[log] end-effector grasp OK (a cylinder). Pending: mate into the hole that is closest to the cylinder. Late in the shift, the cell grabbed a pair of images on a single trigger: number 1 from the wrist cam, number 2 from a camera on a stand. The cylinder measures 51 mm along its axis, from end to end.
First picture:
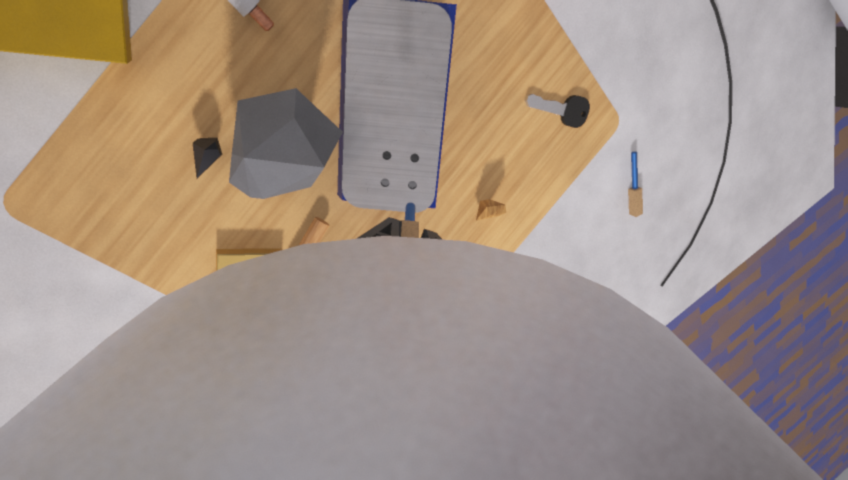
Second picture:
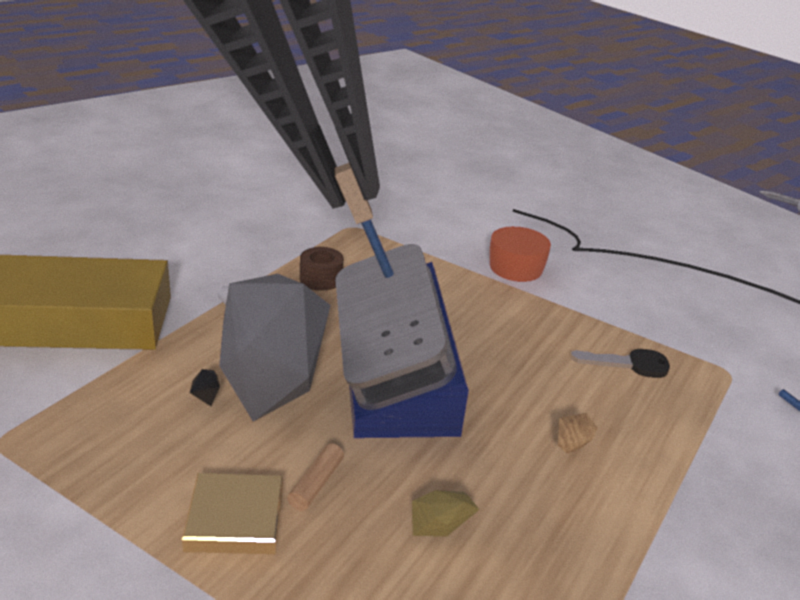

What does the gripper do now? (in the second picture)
It's lined up and straight, so guide it straight in.
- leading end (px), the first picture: (410, 206)
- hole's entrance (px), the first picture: (412, 185)
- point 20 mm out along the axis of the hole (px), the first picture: (411, 196)
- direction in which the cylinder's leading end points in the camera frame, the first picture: [-0.01, -0.36, 0.93]
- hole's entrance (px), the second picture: (418, 341)
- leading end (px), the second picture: (389, 274)
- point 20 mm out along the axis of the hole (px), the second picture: (402, 306)
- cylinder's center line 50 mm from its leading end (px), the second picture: (343, 169)
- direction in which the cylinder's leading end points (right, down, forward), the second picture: [0.33, 0.77, 0.55]
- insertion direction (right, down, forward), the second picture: [0.33, 0.77, 0.55]
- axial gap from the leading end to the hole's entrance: 37 mm
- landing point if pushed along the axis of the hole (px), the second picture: (418, 341)
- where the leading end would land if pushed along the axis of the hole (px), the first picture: (412, 185)
